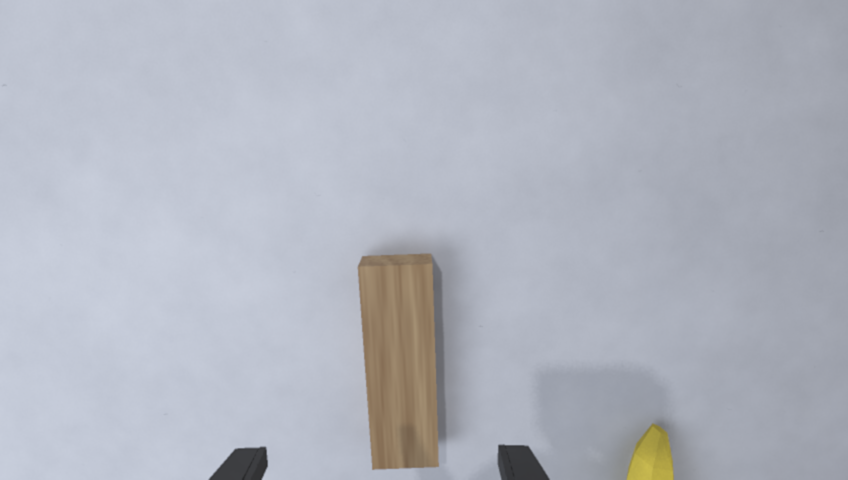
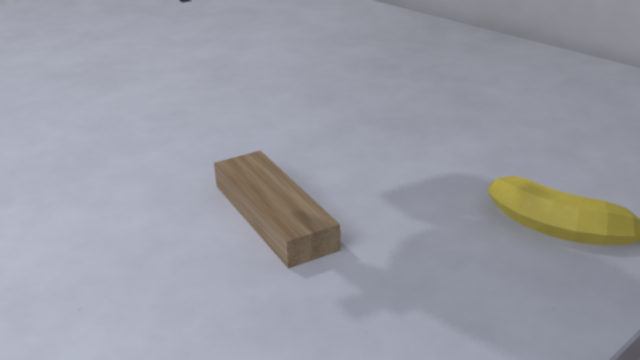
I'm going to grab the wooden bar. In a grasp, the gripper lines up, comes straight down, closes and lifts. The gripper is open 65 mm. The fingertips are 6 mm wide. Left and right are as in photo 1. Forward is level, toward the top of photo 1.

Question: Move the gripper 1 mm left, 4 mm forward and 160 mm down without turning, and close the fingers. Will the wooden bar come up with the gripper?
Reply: Yes

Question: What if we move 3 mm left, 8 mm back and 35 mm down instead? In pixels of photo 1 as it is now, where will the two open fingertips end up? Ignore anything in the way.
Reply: (292, 406) and (472, 404)
